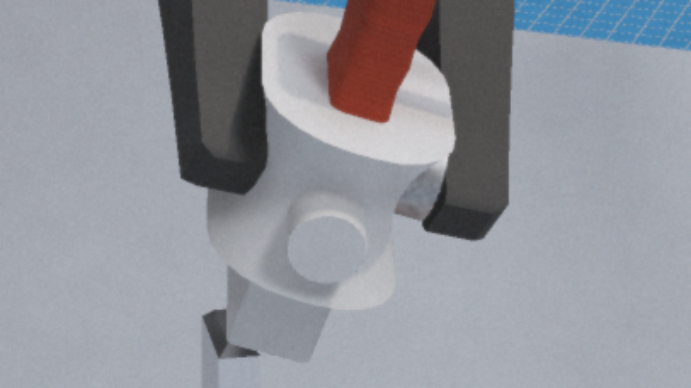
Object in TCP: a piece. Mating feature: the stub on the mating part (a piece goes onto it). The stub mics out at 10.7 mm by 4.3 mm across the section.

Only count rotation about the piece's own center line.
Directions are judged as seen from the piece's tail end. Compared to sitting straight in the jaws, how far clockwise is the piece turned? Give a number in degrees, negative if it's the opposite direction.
+9
